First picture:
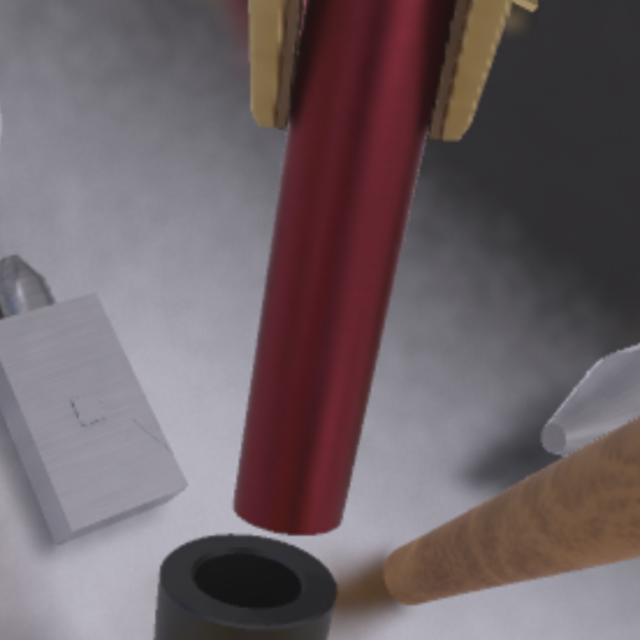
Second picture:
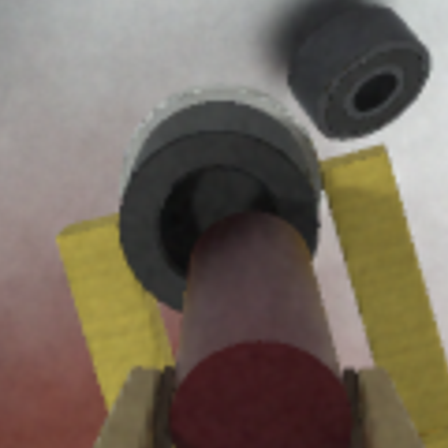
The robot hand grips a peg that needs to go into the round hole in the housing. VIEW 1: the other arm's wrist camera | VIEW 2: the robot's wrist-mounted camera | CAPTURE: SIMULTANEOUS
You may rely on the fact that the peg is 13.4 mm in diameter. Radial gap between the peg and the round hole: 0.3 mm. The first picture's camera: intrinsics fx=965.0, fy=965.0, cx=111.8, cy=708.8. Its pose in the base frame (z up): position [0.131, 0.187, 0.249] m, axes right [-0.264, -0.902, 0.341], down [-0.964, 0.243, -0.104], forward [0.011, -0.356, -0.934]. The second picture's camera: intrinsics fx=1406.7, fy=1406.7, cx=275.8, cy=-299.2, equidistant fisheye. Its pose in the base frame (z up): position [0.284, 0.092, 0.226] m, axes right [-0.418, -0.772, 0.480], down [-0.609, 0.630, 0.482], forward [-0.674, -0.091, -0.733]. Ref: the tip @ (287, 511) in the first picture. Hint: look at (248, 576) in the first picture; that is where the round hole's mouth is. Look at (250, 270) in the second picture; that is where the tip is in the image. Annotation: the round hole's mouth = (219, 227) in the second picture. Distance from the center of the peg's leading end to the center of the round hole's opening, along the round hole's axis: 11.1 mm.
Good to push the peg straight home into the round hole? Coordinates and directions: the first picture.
No. Tilt the peg's rear end 3° to the near side, pivoting on its tip. Shift the peg 3.5 mm left and 2.1 mm to the far side. Then push it straight in.
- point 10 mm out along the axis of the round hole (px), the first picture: (259, 507)
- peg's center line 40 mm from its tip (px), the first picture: (356, 133)
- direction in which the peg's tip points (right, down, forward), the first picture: [-0.06, 0.81, 0.59]
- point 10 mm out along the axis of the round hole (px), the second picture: (217, 251)
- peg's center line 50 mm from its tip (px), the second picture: (260, 419)
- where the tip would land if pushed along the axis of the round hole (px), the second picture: (249, 243)
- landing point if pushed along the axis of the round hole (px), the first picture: (273, 588)
